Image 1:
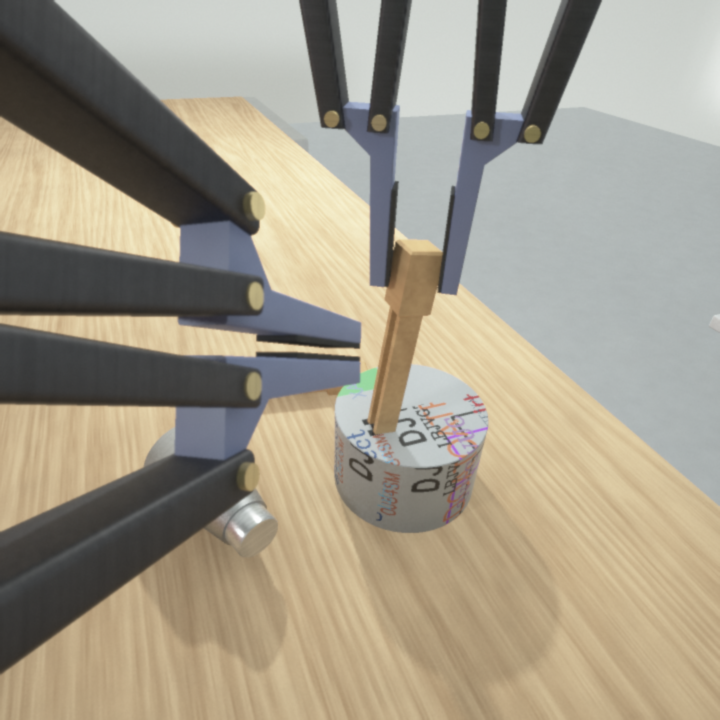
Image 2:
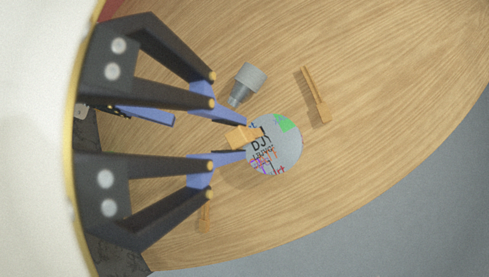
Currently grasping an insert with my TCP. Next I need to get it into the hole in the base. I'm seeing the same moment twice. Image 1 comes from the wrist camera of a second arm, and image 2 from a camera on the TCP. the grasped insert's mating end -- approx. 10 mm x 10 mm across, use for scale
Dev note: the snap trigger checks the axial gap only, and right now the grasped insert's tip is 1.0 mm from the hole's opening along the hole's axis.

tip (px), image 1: (381, 426)
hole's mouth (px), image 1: (377, 425)
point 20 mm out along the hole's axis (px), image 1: (379, 391)
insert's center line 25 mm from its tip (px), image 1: (391, 381)
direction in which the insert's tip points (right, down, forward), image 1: [-0.15, 0.84, 0.52]
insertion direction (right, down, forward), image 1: [-0.04, 0.80, 0.59]
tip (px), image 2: (258, 133)
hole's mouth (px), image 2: (259, 132)
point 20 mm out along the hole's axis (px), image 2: (254, 130)
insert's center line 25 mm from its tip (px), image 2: (253, 134)
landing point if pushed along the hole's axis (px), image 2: (258, 133)
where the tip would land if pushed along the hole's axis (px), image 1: (381, 427)

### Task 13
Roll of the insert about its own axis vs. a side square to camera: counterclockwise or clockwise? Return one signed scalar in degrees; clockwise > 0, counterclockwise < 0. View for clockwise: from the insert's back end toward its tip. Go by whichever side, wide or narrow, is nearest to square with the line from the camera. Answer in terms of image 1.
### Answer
-30

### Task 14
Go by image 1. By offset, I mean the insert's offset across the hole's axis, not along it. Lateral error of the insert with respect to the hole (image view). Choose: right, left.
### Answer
Right

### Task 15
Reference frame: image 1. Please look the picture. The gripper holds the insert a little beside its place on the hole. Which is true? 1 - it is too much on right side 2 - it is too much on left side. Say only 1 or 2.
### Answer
1

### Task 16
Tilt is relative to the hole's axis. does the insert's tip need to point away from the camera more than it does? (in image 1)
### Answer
yes

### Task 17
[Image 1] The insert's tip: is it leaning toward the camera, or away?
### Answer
toward

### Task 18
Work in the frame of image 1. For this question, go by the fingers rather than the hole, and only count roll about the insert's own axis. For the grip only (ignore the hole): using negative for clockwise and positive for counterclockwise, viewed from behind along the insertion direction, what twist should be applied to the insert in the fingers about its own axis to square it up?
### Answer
-30°

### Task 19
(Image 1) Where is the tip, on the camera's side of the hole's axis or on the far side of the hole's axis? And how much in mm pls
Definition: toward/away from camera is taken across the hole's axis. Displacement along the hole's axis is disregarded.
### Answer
1.3 mm to the camera's side

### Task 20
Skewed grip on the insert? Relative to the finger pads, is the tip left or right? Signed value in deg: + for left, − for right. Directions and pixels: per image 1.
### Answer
+6

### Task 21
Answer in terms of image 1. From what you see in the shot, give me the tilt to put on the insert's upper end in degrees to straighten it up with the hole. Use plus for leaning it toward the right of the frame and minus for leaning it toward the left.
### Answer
-6°

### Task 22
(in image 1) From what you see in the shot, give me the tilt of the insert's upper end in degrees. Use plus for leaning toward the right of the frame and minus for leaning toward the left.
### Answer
6°

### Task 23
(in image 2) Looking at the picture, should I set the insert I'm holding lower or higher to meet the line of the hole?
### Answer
higher
